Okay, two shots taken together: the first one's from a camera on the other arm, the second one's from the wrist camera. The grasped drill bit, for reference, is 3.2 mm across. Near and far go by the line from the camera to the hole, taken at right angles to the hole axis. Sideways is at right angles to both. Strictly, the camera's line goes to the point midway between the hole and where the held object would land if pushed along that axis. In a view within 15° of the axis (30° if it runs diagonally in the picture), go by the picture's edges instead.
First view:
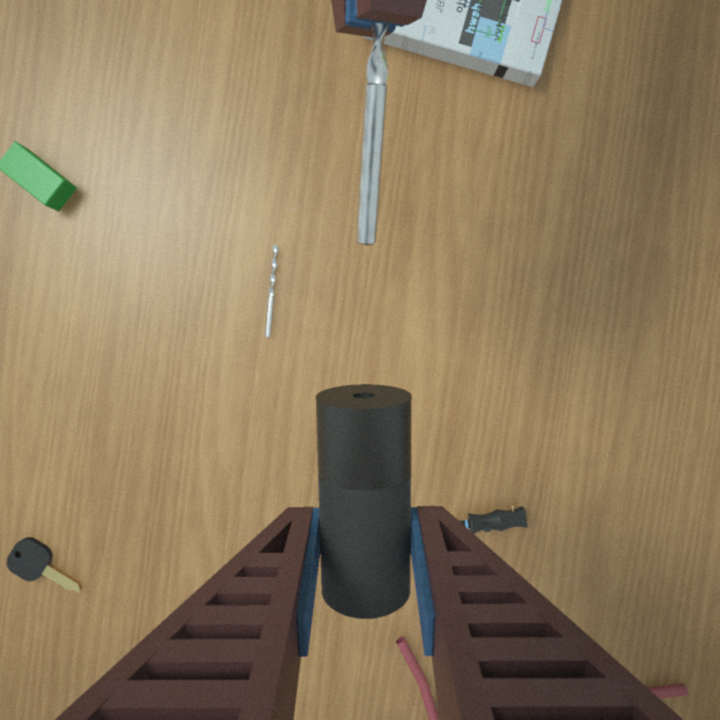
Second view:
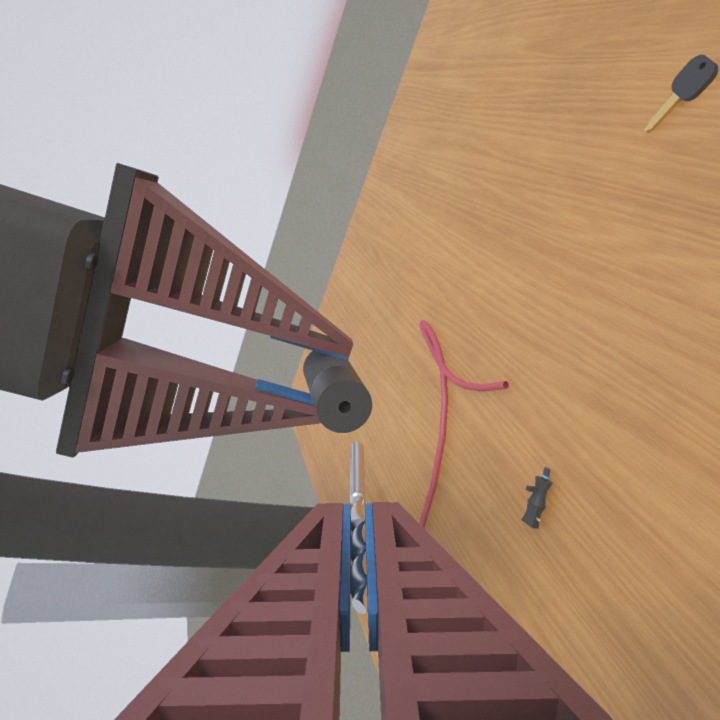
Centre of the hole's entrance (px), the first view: x=363, y=395
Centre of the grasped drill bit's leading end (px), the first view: x=365, y=243
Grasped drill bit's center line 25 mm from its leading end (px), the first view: x=377, y=65
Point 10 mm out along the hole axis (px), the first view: x=363, y=337
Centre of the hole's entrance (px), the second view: x=344, y=407
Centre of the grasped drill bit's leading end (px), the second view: x=357, y=447
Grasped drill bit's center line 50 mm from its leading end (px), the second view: x=358, y=605
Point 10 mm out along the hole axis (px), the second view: x=351, y=421
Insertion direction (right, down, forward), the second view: [-0.21, -0.29, 0.93]
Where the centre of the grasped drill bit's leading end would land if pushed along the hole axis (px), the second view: x=339, y=407
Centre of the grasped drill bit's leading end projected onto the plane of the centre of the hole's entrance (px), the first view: x=367, y=397
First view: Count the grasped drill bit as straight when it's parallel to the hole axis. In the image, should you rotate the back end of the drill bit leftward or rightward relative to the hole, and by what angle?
Leftward, 4°
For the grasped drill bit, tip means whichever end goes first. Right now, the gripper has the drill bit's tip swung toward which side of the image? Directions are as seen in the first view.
Left
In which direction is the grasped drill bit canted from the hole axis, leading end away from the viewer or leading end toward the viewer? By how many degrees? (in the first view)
Away, 11 degrees
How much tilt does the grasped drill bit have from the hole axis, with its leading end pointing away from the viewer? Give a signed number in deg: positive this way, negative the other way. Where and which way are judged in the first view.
11
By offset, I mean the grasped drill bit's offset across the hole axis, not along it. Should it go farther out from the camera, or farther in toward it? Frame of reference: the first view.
Farther out from the camera, 1.4 mm.
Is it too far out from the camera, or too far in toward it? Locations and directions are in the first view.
Too far in toward the camera, 1.4 mm.
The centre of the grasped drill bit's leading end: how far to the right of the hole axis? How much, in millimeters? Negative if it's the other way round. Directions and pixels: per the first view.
0.6
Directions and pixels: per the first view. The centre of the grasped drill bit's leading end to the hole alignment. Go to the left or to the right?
Left
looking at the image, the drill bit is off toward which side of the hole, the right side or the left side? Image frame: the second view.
the left side
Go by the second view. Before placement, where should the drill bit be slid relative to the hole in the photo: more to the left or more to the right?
It should be slid more to the right.
